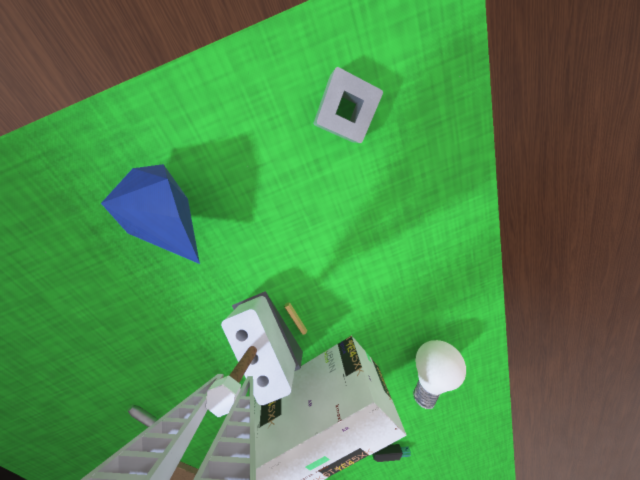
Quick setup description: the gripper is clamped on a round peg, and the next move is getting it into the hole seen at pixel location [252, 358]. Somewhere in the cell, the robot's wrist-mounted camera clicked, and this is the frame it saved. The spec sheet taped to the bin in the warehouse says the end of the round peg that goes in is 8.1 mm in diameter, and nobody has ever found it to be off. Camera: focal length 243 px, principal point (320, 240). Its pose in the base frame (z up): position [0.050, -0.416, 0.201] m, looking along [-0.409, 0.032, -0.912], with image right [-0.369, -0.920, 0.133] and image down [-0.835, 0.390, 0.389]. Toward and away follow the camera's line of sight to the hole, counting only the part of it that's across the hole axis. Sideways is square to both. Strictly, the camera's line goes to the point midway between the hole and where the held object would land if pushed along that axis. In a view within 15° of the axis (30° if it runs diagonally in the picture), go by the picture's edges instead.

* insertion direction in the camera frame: [0.00, -0.07, 1.00]
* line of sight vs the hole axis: 33 degrees
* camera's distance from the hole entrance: 23.1 cm
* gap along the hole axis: 1.5 mm
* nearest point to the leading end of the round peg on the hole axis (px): (251, 359)
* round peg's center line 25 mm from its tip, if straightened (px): (242, 369)
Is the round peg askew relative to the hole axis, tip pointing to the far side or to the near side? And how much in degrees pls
5 degrees to the far side
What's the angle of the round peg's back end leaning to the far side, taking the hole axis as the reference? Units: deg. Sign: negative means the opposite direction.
-5
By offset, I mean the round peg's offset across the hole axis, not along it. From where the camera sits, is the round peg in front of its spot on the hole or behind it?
in front
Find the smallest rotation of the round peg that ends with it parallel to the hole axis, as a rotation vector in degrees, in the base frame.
[-2, -5, 1]
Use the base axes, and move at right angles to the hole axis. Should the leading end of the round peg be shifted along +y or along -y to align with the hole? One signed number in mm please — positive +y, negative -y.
3.3
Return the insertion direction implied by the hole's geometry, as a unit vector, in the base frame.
[-0.35, 0.00, -0.94]
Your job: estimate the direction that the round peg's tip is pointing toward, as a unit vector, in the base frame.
[-0.43, 0.04, -0.90]
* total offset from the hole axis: 7.5 mm
